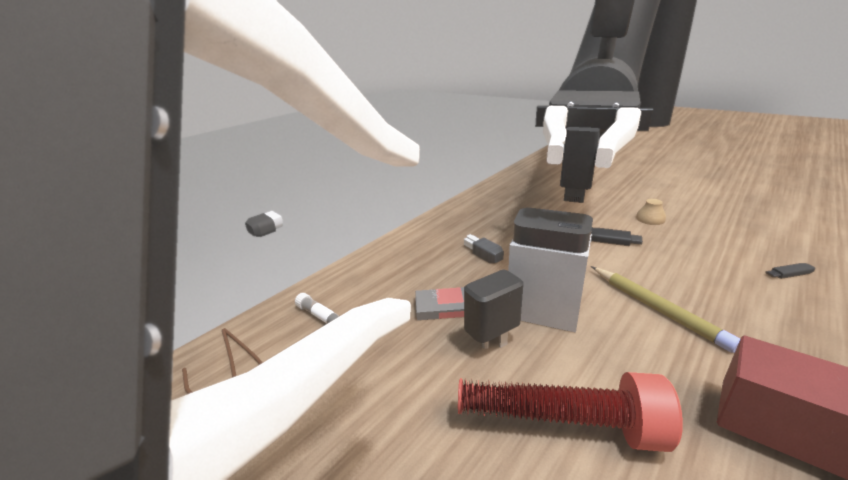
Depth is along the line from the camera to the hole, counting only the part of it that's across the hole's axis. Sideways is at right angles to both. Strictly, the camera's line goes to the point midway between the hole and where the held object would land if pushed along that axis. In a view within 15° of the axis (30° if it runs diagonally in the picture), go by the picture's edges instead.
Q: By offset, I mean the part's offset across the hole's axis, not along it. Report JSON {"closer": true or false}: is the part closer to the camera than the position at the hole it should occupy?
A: {"closer": false}
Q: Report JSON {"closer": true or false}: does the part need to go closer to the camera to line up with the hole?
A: {"closer": true}
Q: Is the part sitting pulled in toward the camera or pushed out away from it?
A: Pushed out away from the camera, 5 mm.
